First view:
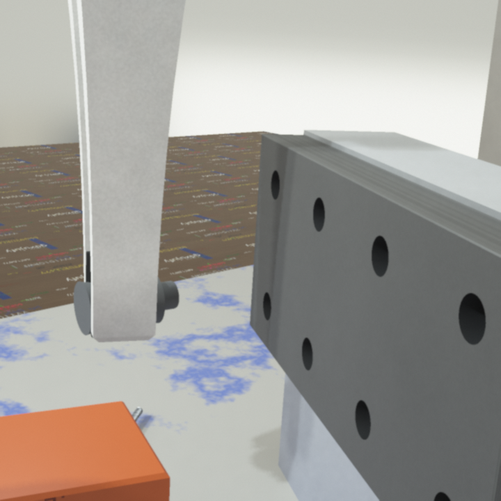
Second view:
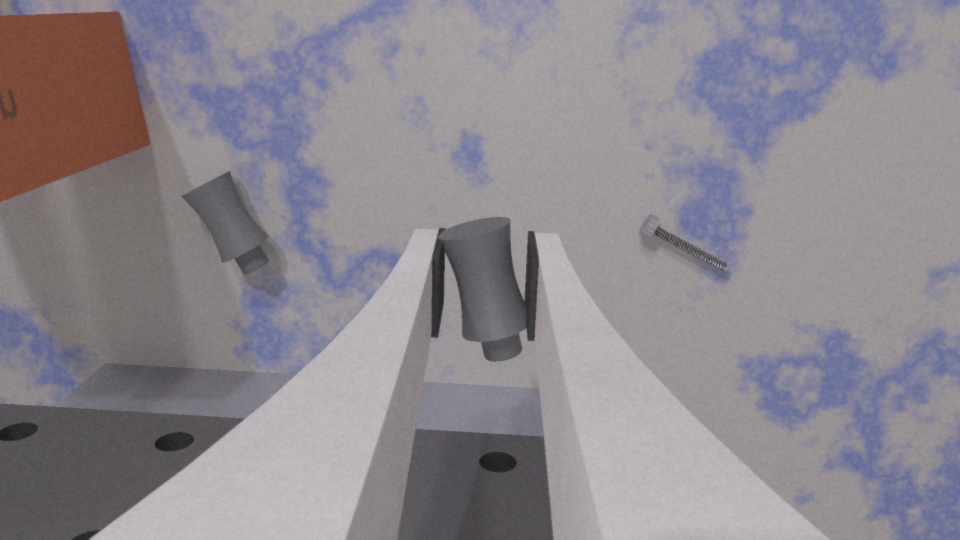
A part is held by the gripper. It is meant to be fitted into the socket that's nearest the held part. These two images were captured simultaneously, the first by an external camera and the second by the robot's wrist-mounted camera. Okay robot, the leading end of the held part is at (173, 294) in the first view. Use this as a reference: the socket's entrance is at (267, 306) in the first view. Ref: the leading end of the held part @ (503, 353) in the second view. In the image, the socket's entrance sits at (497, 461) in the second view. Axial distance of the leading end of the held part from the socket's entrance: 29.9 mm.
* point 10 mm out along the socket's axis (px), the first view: (236, 307)
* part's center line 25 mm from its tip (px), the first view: (94, 306)
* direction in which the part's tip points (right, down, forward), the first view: [0.87, -0.11, 0.49]
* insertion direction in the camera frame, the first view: [0.96, -0.01, 0.27]
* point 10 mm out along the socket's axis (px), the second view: (499, 424)
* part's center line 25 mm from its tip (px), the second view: (477, 245)
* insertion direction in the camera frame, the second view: [-0.03, 0.95, 0.32]
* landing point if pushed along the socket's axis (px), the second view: (498, 473)
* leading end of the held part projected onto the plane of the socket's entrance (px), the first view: (267, 291)

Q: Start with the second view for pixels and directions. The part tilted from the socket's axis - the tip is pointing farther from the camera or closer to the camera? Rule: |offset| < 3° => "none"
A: none

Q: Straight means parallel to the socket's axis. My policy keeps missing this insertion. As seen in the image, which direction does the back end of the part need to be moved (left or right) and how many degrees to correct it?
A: Right, 15 degrees

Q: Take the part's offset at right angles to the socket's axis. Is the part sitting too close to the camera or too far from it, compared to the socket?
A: Too close

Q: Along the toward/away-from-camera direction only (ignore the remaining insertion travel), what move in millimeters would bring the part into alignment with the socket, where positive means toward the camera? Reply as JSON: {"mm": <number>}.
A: {"mm": -4.7}
